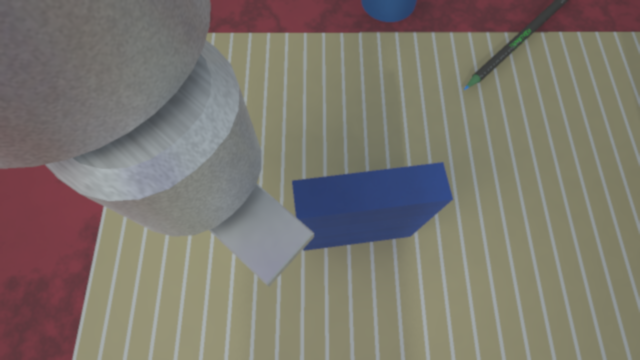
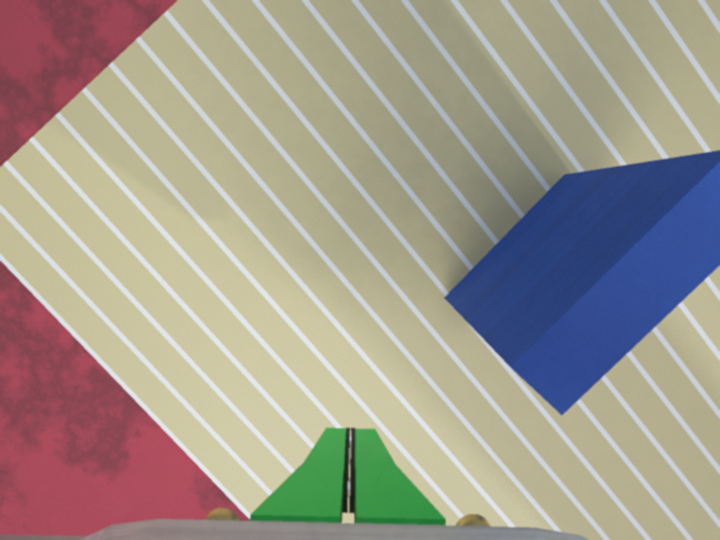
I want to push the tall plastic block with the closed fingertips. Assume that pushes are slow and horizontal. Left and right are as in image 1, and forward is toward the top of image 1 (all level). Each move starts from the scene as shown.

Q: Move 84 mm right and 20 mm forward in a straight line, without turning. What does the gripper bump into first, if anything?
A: Nothing

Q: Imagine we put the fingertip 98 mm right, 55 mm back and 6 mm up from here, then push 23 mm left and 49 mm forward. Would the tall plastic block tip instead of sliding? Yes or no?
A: Yes

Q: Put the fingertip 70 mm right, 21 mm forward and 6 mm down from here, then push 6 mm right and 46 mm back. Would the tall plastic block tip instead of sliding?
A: Yes.

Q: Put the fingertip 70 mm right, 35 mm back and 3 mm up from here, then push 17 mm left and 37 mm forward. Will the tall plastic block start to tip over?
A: Yes.

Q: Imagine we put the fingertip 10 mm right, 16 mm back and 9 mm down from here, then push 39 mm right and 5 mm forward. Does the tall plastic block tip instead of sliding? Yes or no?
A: No

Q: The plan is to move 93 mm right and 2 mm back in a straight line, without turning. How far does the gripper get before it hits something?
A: About 34 mm

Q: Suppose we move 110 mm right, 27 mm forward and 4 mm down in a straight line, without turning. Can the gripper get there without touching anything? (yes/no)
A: yes

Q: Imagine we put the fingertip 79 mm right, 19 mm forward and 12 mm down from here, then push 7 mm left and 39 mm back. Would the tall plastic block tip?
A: Yes

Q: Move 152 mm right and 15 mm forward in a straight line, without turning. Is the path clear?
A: No
